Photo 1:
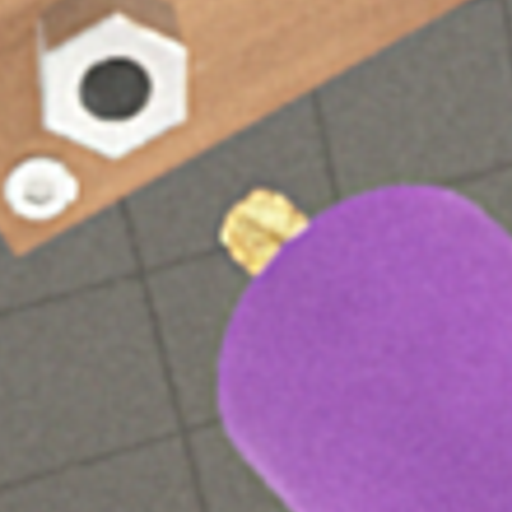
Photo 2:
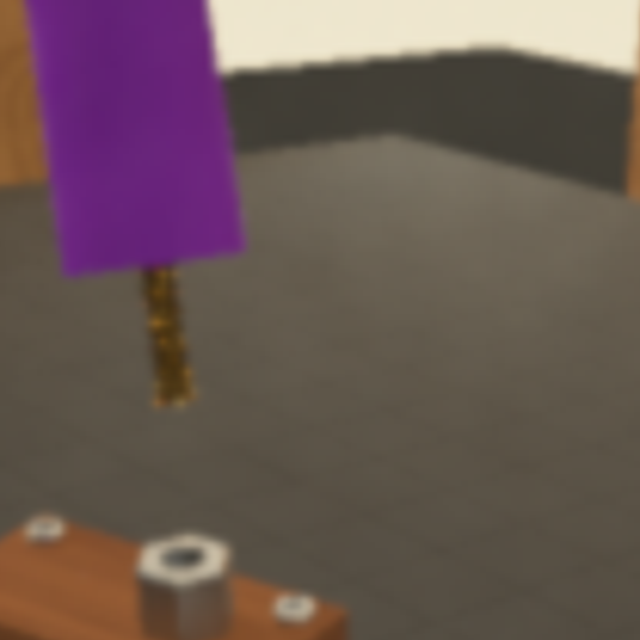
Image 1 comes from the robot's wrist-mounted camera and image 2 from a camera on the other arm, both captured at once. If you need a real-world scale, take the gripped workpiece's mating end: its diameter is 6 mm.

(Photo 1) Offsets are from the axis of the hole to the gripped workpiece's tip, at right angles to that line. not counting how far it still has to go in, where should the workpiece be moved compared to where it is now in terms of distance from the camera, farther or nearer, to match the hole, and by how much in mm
nearer, 6 mm

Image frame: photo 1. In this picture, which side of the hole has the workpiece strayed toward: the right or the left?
It has strayed toward the right.

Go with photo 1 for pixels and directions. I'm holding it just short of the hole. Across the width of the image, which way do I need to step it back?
To the left.

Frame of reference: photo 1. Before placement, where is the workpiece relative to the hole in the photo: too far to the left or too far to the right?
It's too far to the right.

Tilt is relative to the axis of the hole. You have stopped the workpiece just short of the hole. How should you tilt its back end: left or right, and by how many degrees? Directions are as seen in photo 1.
Left, 18.7°

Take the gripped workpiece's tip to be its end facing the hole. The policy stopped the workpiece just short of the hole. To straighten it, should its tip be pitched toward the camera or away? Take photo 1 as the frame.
Its tip should be pitched away from the camera.
